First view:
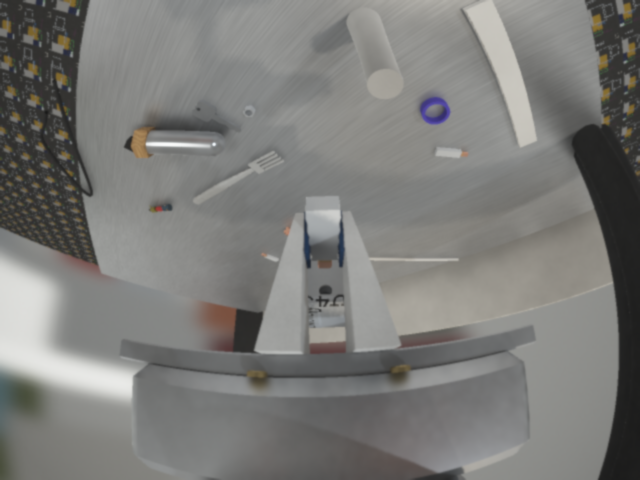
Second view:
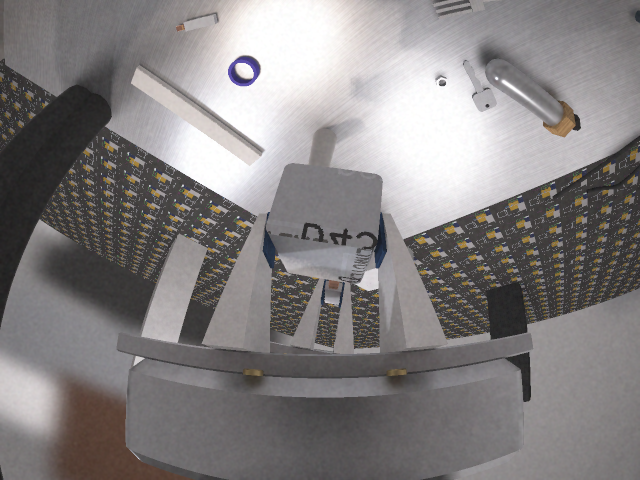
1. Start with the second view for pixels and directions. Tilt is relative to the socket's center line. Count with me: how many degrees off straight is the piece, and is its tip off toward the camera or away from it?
4 degrees, away from the camera.

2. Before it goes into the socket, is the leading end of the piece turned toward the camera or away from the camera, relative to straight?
away

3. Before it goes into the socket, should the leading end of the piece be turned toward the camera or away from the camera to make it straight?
toward
